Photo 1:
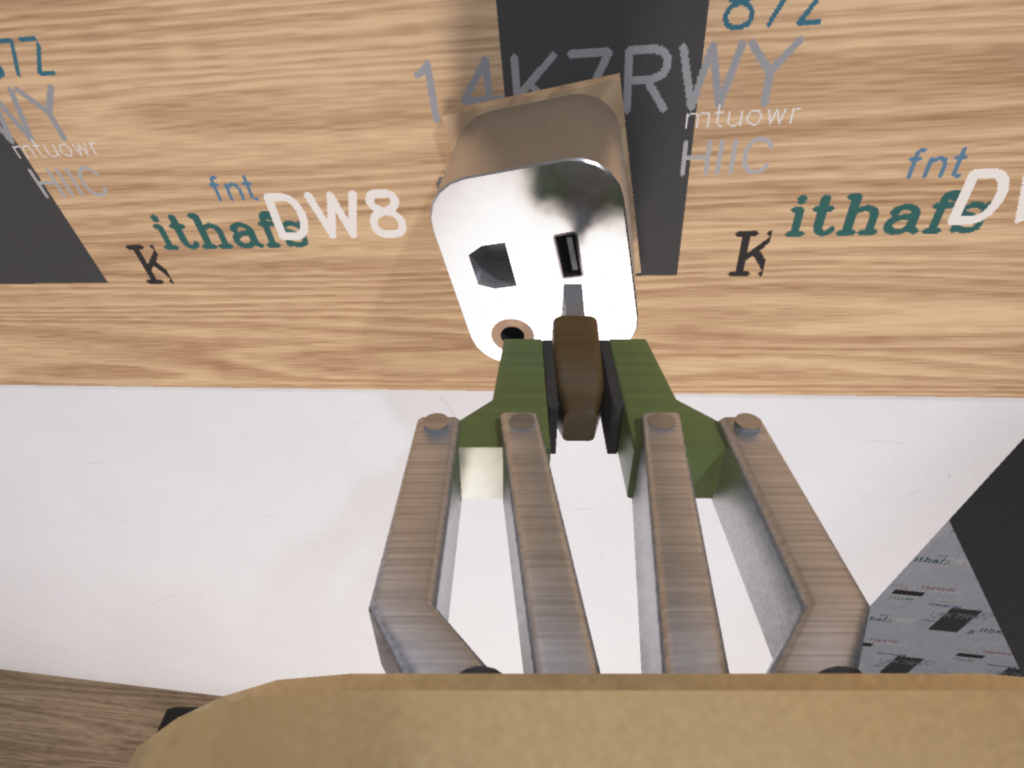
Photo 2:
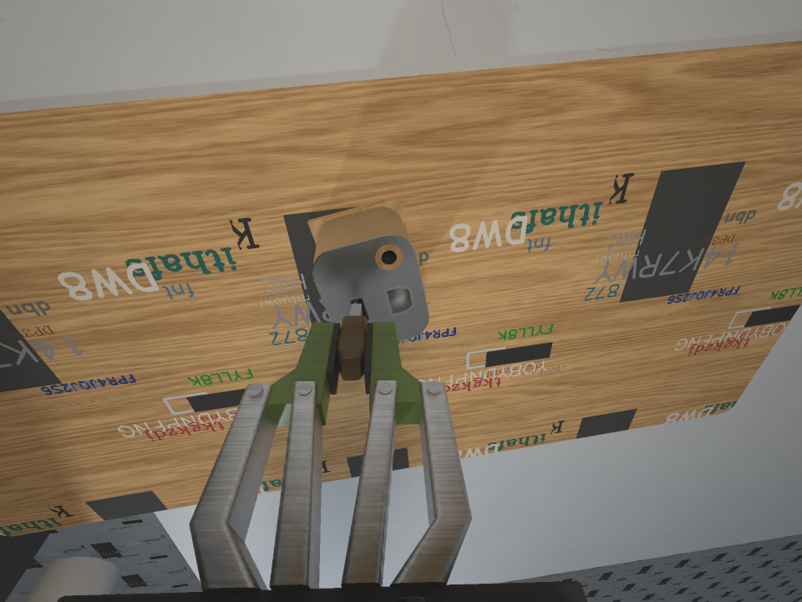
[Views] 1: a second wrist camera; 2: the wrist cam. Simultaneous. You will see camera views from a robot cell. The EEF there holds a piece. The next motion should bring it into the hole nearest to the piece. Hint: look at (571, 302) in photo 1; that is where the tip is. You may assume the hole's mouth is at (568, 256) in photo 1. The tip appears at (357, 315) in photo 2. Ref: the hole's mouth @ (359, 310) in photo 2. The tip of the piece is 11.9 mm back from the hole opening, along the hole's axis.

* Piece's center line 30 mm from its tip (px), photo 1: (577, 396)
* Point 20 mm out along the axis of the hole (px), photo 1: (565, 303)
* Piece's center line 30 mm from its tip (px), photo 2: (352, 355)
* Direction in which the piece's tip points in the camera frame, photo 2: [-0.05, -0.45, 0.89]
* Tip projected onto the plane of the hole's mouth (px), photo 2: (356, 301)
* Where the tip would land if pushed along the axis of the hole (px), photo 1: (572, 274)
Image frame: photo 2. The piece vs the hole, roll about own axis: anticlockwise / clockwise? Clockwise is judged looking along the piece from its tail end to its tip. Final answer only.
Clockwise
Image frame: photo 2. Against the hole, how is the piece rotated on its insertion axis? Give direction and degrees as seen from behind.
Clockwise 13°
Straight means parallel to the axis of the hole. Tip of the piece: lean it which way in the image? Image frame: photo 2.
Left
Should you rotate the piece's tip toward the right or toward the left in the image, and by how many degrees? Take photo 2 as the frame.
Toward the left, 5°
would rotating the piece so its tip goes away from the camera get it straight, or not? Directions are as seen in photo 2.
no
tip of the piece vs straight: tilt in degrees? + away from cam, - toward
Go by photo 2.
+5°
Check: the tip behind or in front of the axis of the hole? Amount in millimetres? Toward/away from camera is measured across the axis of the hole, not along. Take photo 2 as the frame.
In front, 5 mm
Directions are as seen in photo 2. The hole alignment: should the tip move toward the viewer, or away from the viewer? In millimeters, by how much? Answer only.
Away, 5 mm
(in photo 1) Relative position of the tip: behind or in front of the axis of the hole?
Behind
